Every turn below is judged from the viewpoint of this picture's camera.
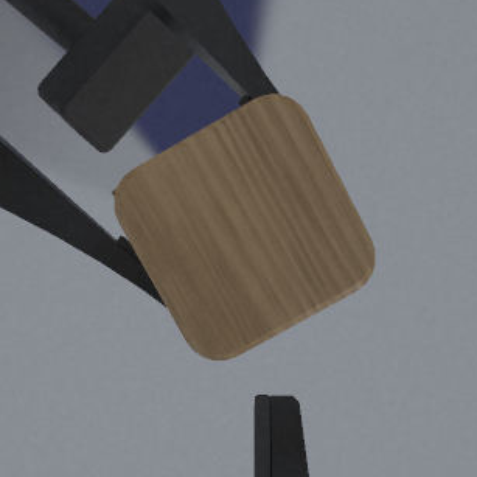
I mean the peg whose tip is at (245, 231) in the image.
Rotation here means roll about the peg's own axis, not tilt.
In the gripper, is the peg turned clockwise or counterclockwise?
clockwise
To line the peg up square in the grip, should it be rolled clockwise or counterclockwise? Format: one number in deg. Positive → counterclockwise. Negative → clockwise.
19
